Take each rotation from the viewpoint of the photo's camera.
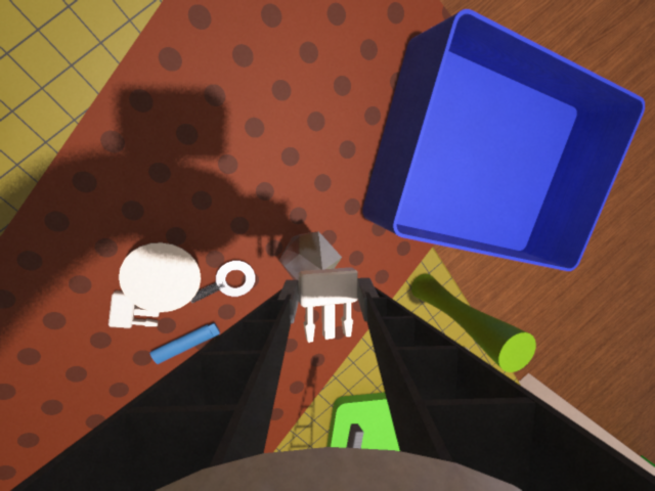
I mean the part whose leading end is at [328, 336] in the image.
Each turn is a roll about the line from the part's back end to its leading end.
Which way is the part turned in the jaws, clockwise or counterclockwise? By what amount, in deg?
counterclockwise, 16.4°
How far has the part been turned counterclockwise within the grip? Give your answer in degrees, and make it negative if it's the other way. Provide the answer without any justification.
+16.4
